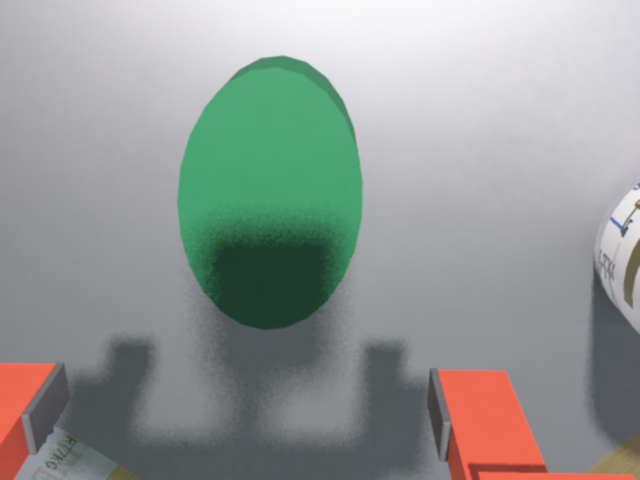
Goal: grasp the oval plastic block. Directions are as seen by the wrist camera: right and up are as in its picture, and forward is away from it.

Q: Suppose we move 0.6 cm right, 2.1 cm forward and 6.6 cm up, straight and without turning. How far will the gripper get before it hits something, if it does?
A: All the way
